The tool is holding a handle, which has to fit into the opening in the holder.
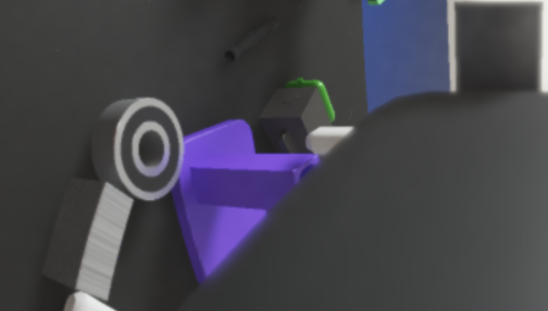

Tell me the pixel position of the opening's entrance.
[309, 182]

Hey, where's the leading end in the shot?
[310, 140]

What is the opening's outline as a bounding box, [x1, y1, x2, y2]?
[298, 163, 319, 201]

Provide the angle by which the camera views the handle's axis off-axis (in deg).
65.2°

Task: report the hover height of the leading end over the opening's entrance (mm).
0 mm

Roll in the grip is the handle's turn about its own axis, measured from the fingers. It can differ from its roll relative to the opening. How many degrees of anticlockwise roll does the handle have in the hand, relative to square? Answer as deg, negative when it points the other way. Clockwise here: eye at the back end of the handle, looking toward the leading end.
0.0

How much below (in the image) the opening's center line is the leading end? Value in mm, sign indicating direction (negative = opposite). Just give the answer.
-19

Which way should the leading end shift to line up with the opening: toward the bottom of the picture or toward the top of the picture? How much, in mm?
down, 19 mm

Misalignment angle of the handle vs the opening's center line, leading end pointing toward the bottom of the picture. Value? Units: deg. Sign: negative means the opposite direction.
-0.7

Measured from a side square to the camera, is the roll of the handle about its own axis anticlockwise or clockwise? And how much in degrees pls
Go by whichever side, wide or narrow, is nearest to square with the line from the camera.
anticlockwise, 18.9°
